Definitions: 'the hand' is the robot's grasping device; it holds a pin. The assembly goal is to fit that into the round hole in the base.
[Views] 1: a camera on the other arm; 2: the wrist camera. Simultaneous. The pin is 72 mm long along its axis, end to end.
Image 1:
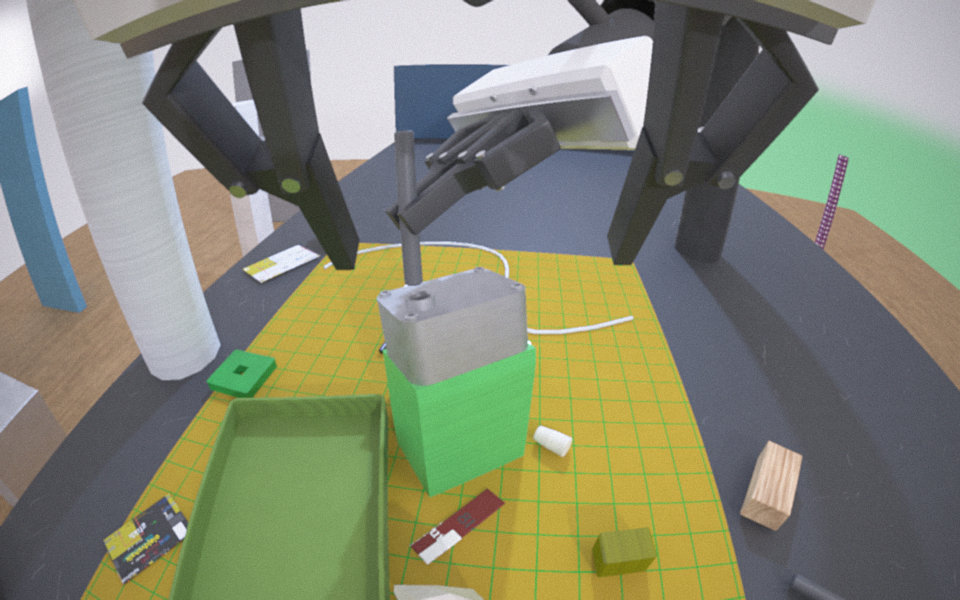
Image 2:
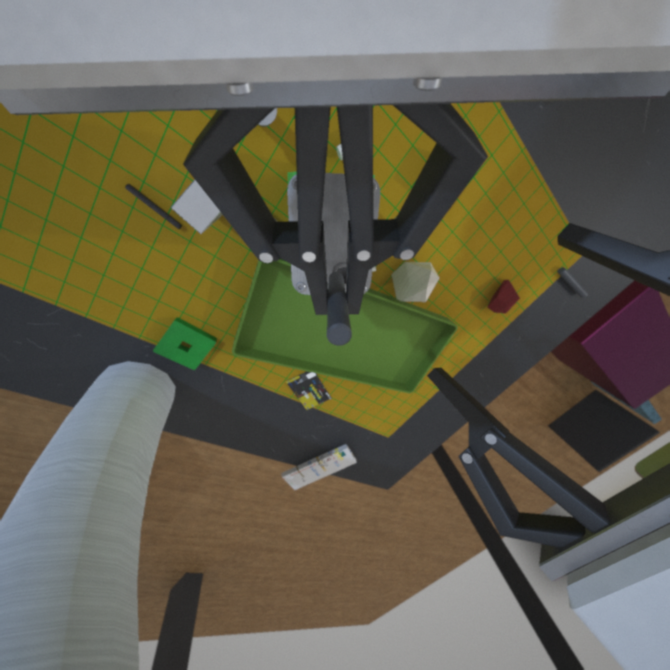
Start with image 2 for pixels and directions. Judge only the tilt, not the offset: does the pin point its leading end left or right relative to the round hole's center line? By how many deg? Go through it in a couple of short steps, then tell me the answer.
Leading end at [335, 278]
50 mm back along its center line: [337, 311]
If it were straight, that would be at [336, 317]
The difference has a component of 1.9 px right
At about 2.35 px/mm, that's 1.9 / 2.35 = 0.8 mm
Its tail end leans asin(0.8 / 50) = 1° that way, so its leading end points left
So: Left, 1°
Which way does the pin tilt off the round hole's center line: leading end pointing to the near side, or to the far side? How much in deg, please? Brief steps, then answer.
Leading end at [335, 278]
50 mm back along its center line: [337, 311]
If it were straight, that would be at [336, 317]
The difference has a component of 5.8 px to the near side
At about 2.11 px/mm, that's 5.8 / 2.11 = 2.7 mm
Its tail end leans asin(2.7 / 50) = 3° that way, so its leading end points to the far side
So: Far side, 3°
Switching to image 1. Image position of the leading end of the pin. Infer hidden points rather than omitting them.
[413, 283]
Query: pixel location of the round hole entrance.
[419, 295]
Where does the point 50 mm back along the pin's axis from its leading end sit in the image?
[406, 179]
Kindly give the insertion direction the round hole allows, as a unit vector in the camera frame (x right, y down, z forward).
[0.09, 0.93, 0.36]
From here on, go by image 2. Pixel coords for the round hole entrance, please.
[343, 276]
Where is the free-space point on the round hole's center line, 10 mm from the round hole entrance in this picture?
[344, 281]
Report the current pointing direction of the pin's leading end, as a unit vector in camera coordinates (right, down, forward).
[-0.01, -0.46, 0.89]
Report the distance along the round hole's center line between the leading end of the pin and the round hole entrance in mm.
4.8 mm
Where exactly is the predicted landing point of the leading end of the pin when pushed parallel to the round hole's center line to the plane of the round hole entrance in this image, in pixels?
[335, 276]
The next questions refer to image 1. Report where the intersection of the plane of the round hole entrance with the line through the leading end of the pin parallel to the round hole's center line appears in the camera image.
[415, 293]
